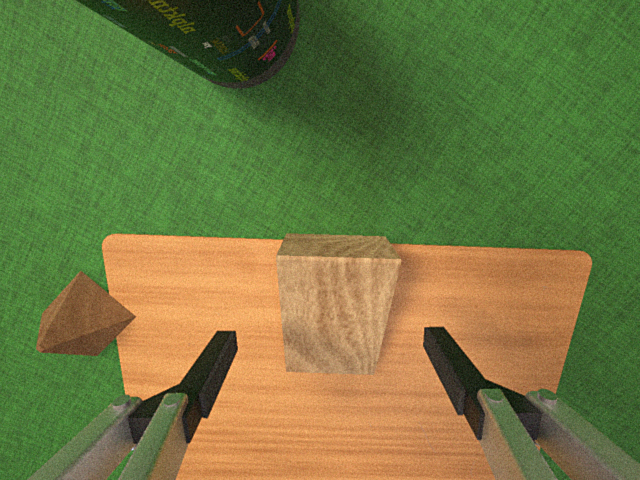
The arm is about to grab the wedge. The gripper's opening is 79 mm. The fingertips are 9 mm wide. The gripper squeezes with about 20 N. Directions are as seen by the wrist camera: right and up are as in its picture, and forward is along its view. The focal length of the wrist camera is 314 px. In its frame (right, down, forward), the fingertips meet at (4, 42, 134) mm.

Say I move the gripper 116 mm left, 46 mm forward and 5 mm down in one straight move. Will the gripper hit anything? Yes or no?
Yes
